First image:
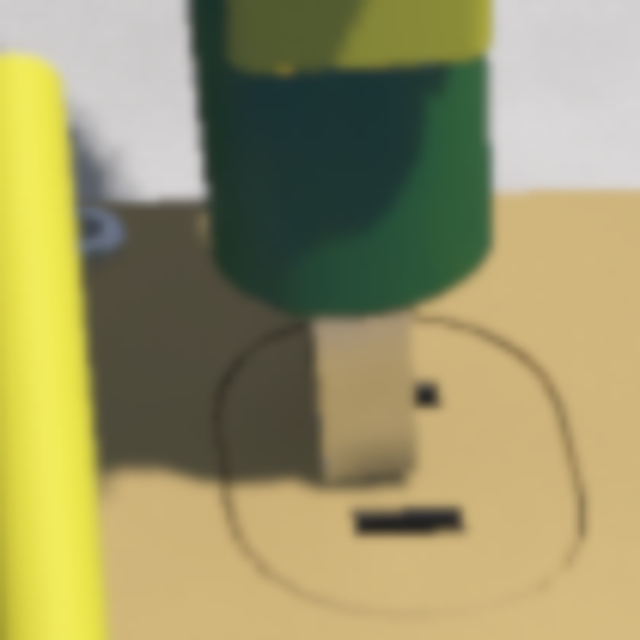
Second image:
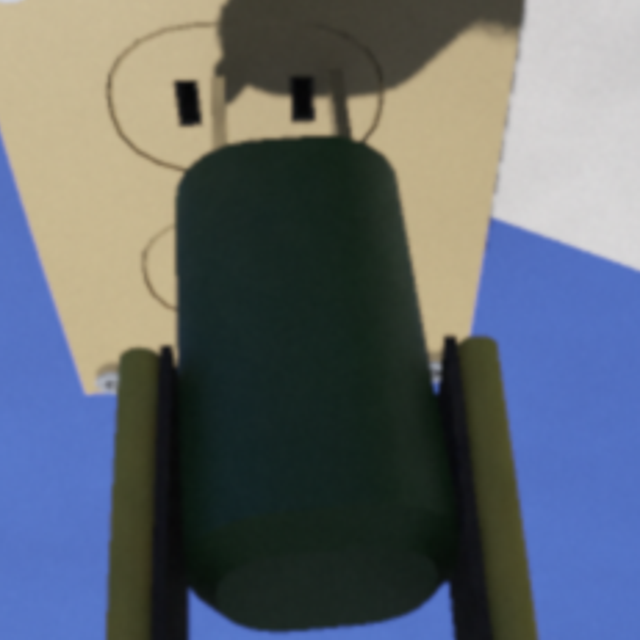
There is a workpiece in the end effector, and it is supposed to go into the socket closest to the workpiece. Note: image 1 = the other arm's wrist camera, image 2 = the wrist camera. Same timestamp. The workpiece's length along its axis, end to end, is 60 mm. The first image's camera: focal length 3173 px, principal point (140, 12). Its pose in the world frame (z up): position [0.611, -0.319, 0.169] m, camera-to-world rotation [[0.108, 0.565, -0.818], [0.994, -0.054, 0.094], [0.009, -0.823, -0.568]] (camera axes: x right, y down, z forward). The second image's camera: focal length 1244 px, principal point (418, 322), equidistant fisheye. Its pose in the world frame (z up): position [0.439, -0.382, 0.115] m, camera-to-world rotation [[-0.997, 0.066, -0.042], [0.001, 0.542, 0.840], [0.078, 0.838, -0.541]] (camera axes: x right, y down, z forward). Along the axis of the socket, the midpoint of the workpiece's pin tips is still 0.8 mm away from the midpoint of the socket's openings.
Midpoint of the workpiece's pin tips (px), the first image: (361, 414)
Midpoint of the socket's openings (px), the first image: (396, 457)
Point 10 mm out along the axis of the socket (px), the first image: (405, 346)
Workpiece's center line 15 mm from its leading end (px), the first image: (349, 240)
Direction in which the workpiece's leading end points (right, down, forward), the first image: [0.09, 0.85, 0.52]
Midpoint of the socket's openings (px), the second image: (245, 101)
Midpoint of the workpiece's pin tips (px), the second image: (277, 92)
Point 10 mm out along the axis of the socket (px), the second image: (244, 170)
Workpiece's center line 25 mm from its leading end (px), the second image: (292, 263)
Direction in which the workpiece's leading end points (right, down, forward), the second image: [-0.14, -0.78, 0.61]
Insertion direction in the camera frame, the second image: [-0.08, -0.84, 0.54]
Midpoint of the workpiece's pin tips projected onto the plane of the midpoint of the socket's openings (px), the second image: (277, 87)
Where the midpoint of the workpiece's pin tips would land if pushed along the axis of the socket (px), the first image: (361, 422)
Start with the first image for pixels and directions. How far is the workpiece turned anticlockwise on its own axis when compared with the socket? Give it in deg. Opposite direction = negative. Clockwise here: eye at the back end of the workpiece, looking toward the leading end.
0.0
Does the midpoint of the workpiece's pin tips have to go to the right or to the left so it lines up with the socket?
Right
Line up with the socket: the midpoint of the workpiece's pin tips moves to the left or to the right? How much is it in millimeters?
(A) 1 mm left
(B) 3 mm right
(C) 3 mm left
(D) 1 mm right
B
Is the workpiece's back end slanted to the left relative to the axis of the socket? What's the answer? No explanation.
Yes
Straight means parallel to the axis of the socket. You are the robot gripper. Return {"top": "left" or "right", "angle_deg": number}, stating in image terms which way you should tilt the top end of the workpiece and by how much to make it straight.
{"top": "right", "angle_deg": 5.9}
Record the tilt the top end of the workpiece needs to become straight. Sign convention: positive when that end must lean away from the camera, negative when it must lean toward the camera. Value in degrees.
-2.2°
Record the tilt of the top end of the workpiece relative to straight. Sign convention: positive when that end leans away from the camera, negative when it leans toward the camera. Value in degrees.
2.2°
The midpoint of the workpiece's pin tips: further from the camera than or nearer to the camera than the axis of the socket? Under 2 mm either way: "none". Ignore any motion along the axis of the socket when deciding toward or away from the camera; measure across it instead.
Further
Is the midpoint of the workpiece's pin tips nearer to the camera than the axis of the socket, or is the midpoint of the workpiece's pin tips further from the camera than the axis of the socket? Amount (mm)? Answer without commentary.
3 mm further
